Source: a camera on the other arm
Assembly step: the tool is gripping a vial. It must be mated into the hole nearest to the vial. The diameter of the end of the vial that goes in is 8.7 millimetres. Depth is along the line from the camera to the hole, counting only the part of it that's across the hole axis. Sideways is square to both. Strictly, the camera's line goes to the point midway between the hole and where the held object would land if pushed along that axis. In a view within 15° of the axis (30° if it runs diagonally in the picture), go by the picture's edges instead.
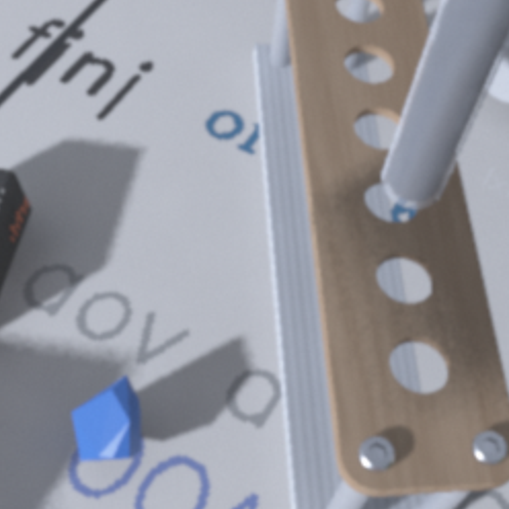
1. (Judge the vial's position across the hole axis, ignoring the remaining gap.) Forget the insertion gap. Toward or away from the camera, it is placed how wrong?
Too much toward the camera
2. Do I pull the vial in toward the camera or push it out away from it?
Push it out away from the camera, 1.8 mm.
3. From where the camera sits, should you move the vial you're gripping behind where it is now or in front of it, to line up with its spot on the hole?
Behind
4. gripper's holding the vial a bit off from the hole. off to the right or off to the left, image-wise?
to the left
